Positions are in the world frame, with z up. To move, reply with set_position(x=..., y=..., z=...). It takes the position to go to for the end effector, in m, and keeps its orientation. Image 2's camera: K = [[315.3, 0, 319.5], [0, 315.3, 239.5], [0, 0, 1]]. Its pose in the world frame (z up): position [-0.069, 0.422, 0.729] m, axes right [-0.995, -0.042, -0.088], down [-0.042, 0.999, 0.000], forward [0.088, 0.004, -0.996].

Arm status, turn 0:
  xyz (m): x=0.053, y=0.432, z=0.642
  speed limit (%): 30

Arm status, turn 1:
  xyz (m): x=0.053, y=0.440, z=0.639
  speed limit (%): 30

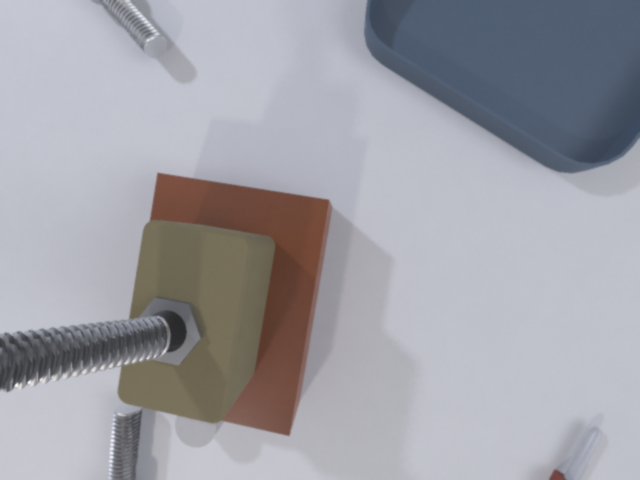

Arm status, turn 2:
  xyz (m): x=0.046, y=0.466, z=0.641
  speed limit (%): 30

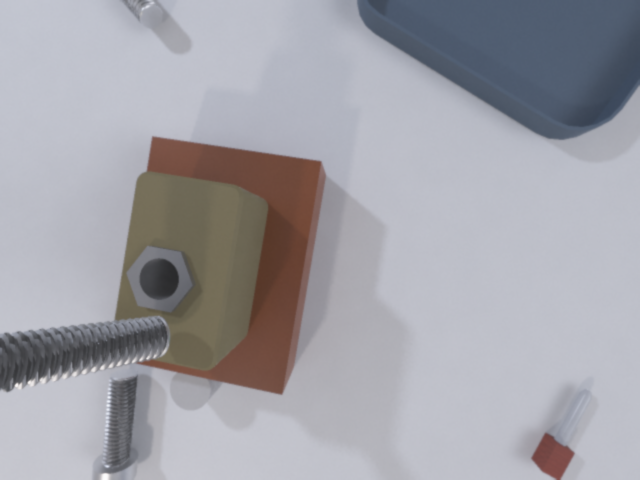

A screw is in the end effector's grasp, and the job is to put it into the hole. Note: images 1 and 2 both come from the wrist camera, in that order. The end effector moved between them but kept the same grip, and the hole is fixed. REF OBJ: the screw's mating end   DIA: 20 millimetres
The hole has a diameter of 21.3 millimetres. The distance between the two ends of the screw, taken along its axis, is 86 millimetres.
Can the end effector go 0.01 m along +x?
set_position(x=0.056, y=0.466, z=0.641)
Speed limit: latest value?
30%
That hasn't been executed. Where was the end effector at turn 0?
x=0.053, y=0.432, z=0.642
